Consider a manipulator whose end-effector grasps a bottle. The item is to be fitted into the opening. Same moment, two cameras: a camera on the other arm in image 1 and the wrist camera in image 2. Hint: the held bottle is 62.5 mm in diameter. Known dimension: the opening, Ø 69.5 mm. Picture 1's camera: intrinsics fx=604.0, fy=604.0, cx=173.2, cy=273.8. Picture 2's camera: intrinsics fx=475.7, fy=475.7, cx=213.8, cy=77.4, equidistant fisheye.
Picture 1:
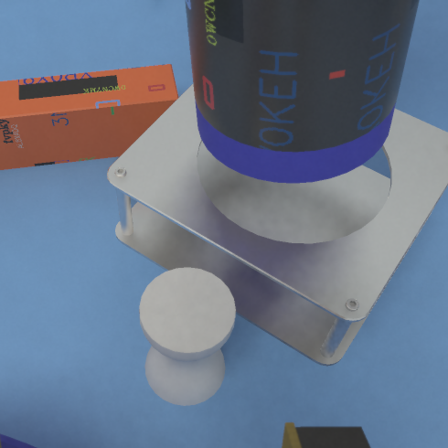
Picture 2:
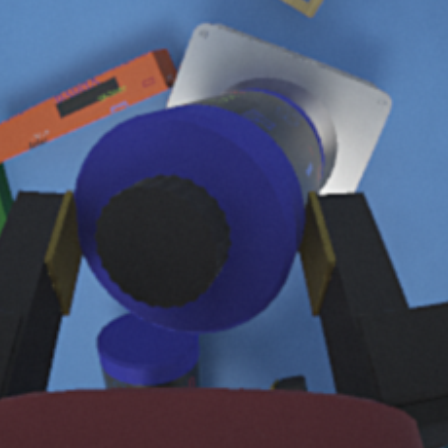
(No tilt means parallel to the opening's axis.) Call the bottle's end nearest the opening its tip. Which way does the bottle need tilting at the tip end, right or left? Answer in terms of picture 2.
Left
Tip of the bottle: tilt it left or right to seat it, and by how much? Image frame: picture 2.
Left by 7°
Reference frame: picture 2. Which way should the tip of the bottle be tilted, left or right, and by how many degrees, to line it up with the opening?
Left, 7 degrees
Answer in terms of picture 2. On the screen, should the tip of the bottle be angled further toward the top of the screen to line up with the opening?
Yes
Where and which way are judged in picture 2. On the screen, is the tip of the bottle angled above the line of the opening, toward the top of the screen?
No
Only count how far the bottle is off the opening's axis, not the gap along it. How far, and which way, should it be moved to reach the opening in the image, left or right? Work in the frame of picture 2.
4.1 mm right
